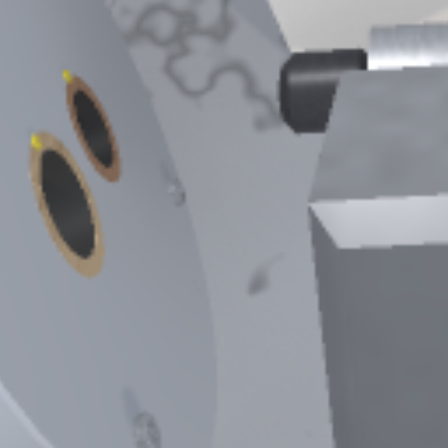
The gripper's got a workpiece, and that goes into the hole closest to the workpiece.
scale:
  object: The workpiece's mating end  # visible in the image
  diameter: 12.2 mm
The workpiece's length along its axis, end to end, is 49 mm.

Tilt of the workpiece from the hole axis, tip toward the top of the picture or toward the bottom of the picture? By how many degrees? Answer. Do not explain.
21 degrees up

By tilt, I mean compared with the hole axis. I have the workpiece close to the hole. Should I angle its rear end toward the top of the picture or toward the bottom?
Top

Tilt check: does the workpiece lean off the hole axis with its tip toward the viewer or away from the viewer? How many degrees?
6 degrees away

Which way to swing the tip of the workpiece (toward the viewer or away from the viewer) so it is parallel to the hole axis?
Toward

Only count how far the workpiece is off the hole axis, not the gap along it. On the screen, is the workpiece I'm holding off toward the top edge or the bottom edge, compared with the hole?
bottom

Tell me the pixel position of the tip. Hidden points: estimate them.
(284, 93)

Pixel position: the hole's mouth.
(93, 128)

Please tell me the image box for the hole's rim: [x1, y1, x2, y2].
[73, 89, 113, 167]

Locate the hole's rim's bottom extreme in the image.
(109, 167)

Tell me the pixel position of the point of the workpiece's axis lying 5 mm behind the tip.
(316, 91)

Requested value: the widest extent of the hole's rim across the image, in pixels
84

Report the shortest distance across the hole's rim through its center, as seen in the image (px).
25

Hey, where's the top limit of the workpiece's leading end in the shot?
(282, 65)

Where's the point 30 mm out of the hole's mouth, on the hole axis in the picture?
(273, 43)

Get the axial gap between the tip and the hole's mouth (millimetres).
28.7

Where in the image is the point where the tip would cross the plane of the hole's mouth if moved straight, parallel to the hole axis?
(107, 178)

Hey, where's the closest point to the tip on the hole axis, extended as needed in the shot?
(265, 46)
